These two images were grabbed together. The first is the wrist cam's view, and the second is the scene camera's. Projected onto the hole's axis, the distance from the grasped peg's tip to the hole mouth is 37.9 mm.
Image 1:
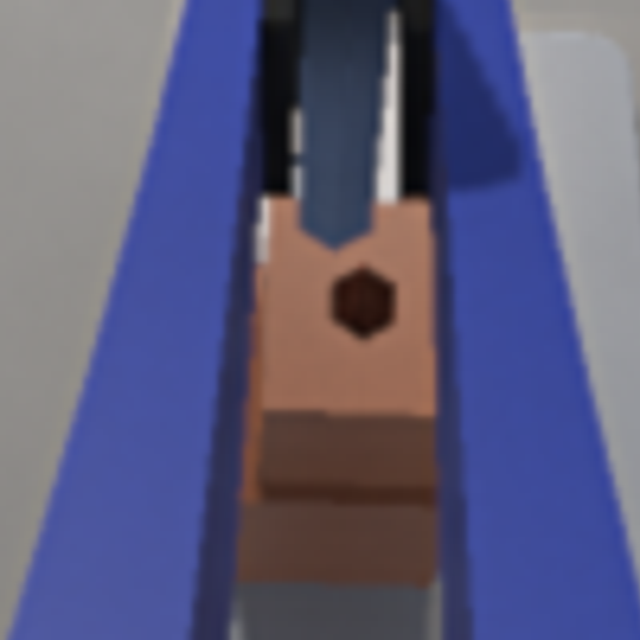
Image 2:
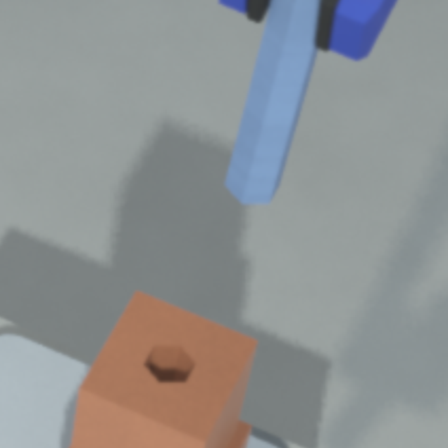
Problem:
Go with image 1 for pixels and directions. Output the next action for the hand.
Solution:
Move the grasped peg 4.2 mm to the right and 6.7 mm further from the camera. Then guide it straight in.
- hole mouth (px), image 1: (364, 302)
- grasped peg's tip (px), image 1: (335, 209)
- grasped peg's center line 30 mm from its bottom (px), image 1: (345, 53)
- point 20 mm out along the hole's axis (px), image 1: (378, 226)
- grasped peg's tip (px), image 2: (251, 186)
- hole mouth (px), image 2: (169, 363)
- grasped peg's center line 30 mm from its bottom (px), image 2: (292, 34)
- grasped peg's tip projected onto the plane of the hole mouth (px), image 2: (215, 350)
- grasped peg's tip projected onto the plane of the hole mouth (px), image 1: (313, 359)
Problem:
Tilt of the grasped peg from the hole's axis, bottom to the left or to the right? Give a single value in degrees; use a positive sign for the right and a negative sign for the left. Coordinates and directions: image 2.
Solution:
-2
